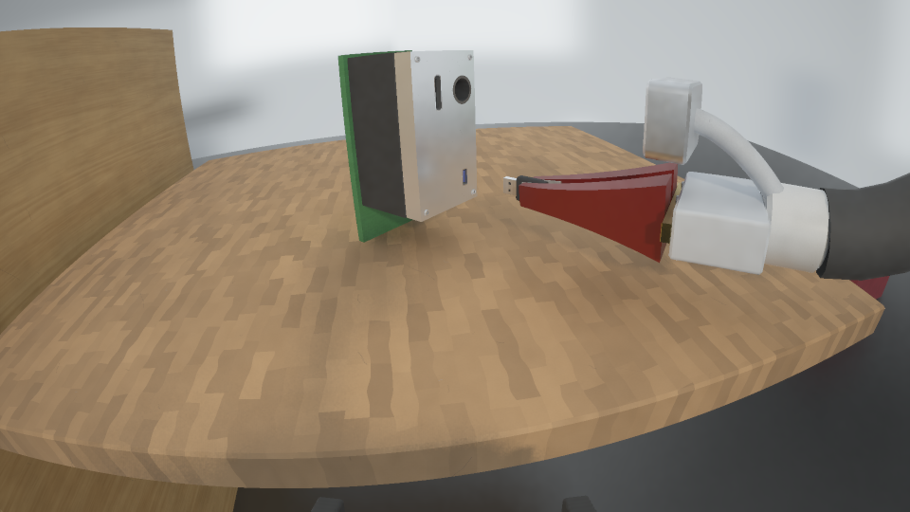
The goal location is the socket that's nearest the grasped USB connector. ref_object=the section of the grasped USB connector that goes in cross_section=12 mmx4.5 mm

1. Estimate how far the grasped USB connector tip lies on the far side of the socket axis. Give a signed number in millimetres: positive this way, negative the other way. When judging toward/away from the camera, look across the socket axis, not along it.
-0.1
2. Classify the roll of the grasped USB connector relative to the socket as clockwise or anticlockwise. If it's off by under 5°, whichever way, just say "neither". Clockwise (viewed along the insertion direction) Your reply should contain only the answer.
neither
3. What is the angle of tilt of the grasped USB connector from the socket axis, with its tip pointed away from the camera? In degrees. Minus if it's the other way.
0
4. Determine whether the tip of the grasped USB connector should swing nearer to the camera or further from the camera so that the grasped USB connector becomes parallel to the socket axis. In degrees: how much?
0°
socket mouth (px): (465,176)
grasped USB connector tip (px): (504,184)
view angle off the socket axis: 53°
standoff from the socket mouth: 37.4 mm
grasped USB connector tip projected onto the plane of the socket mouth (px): (465,176)
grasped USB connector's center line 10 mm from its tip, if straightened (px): (516,187)
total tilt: 0°
